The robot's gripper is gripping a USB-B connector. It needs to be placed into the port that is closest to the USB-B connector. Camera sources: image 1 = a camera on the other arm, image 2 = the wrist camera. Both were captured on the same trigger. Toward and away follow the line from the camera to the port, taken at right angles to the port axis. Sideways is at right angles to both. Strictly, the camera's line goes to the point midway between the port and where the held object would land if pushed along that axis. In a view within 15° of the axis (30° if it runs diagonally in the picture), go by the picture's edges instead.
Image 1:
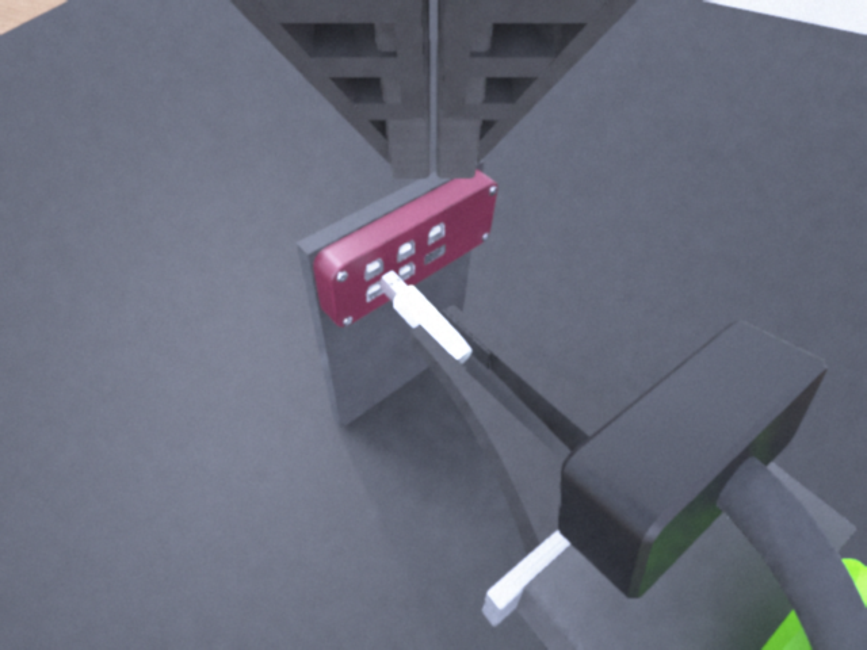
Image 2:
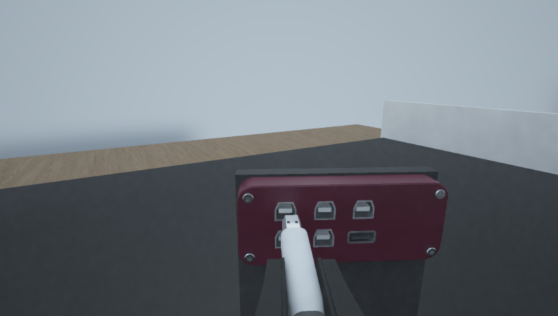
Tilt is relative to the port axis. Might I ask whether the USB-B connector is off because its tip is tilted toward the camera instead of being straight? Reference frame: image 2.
Yes
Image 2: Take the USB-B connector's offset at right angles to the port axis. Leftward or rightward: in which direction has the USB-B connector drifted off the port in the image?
Rightward
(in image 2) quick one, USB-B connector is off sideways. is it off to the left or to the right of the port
to the right
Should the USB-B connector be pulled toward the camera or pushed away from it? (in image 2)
pulled
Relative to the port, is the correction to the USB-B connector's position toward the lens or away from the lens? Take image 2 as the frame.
Toward the lens
